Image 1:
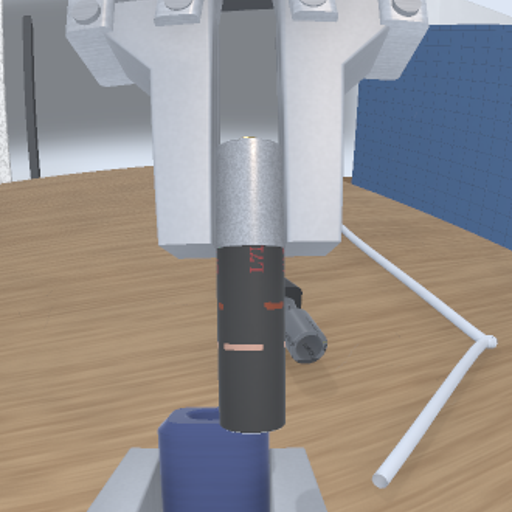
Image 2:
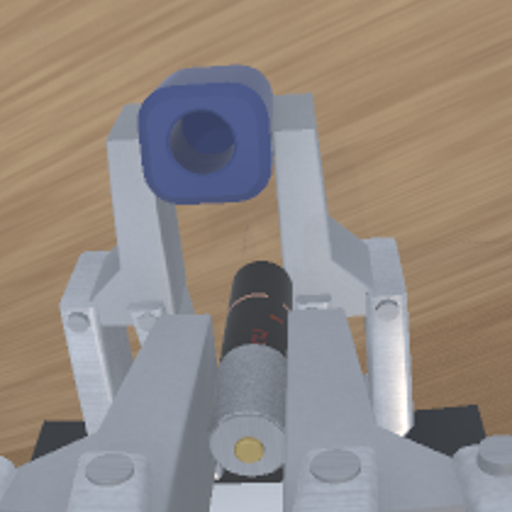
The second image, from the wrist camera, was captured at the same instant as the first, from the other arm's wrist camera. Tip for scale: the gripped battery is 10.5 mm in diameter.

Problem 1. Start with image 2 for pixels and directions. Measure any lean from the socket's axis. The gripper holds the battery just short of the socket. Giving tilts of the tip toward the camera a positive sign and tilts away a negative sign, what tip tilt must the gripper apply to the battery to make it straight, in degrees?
-2°
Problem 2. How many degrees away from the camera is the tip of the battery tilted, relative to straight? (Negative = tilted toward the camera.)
-2°
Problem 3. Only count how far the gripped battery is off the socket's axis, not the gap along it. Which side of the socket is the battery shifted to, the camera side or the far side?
The far side, 21.3 mm.
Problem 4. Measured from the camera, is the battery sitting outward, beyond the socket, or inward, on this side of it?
Outward
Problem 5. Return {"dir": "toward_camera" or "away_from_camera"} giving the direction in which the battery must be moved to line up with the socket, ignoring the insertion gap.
{"dir": "toward_camera"}
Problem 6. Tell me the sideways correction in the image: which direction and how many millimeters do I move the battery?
Left, 16.1 mm
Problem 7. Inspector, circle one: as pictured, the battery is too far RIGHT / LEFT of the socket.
Right
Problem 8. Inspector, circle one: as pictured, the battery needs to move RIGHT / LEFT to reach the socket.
Left
